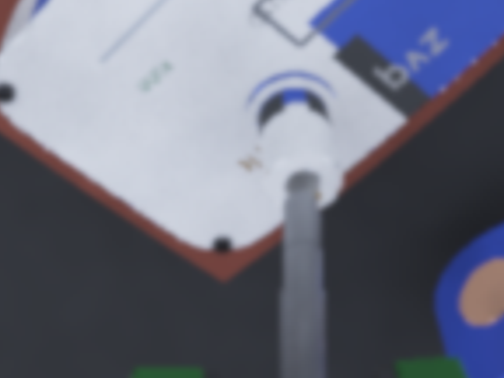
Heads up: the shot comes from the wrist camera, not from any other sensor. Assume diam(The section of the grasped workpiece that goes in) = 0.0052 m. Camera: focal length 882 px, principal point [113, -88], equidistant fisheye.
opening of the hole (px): [303, 185]
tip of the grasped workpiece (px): [300, 204]
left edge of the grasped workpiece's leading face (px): [282, 206]
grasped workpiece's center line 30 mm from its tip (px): [303, 371]
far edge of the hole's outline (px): [304, 199]
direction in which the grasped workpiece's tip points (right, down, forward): [0.15, -0.40, 0.90]
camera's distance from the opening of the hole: 15.0 cm
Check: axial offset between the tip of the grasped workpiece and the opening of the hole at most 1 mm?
no
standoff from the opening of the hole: 18 mm
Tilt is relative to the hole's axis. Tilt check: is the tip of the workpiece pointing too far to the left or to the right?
right
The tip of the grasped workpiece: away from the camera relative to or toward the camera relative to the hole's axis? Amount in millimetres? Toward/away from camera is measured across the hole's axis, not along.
toward, 12 mm
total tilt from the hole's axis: 4 deg
